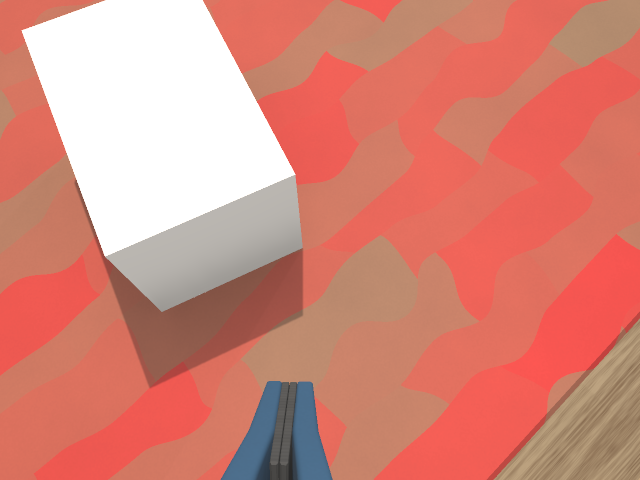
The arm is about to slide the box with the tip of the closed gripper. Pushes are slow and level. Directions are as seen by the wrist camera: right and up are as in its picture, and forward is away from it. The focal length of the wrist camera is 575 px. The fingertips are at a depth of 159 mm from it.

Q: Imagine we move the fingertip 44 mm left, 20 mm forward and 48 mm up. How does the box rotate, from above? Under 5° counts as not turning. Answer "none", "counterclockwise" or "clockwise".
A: clockwise

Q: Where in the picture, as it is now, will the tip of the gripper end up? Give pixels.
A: [151, 235]

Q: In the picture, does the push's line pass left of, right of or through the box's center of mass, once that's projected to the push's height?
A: Left of it

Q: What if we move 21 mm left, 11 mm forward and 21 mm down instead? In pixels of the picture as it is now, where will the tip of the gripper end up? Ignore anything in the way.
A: [221, 470]

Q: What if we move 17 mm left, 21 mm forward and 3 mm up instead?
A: [239, 381]
